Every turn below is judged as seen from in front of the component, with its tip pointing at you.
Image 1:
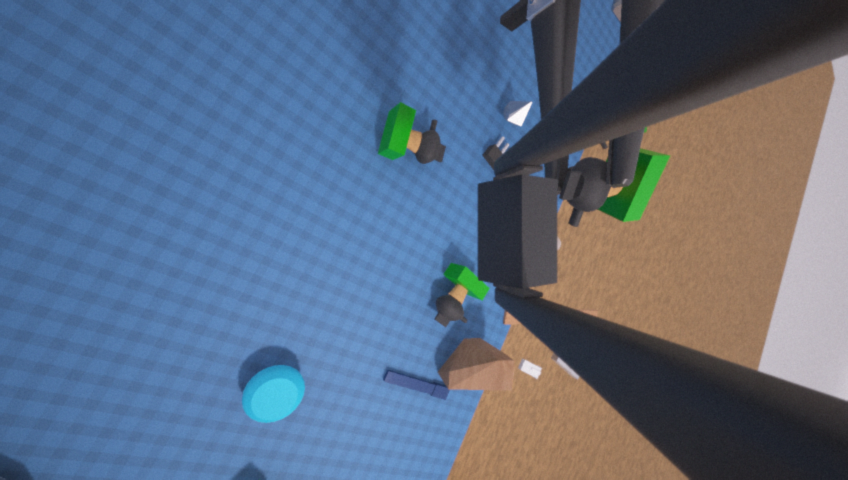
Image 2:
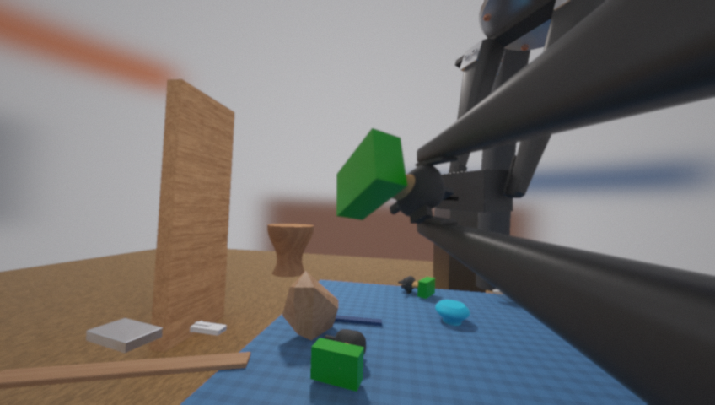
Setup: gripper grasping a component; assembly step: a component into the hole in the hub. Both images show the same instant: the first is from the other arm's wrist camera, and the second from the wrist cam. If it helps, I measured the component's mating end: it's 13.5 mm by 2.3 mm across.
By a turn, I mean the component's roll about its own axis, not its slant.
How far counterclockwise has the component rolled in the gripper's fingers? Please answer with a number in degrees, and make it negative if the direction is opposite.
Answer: -26
